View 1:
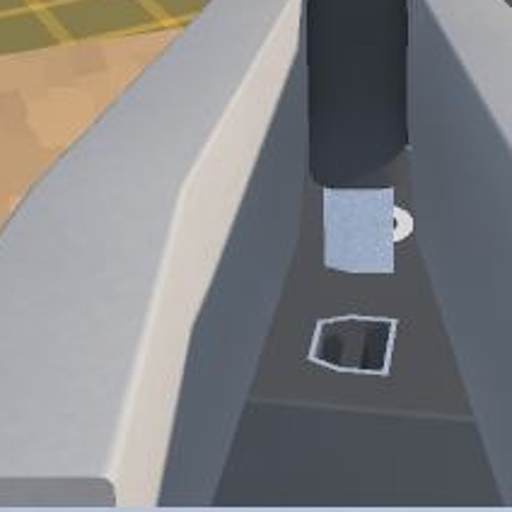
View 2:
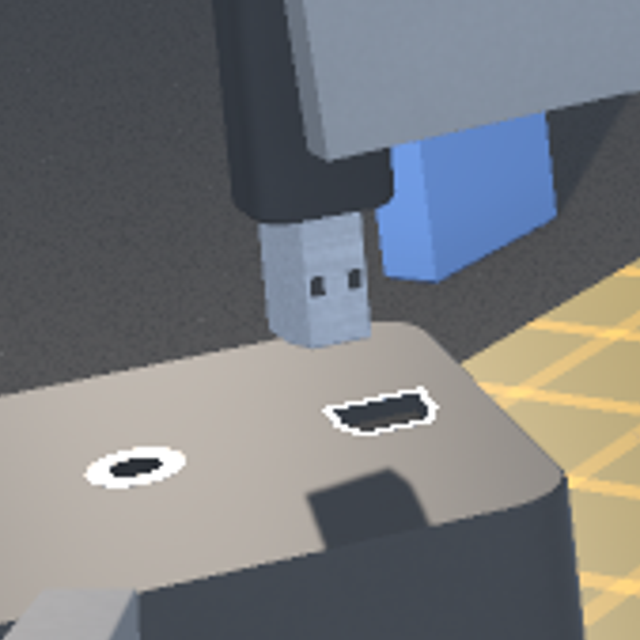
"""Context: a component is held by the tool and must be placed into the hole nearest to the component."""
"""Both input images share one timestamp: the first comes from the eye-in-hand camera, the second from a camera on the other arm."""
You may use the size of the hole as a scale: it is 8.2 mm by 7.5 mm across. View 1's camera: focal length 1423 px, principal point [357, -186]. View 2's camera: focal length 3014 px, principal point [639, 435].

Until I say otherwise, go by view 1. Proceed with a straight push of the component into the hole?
Not yet. Tilt the component's top 3° away from the camera, pivoting on its tip. Roll it 8° clockwise, as seen from its top. Move the component 0.7 mm left and 4.2 mm toward the camera. Then guide it straight in.
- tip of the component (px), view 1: [359, 251]
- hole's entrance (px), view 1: [352, 343]
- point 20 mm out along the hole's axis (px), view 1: [351, 179]
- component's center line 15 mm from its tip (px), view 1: [358, 131]
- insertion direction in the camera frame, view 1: [0.00, 0.96, 0.29]
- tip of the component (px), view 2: [326, 333]
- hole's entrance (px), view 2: [384, 413]
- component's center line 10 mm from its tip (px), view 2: [316, 226]
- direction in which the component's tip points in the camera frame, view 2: [0.05, 0.94, 0.35]
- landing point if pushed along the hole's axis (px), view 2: [338, 423]
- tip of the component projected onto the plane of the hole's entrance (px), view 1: [359, 318]
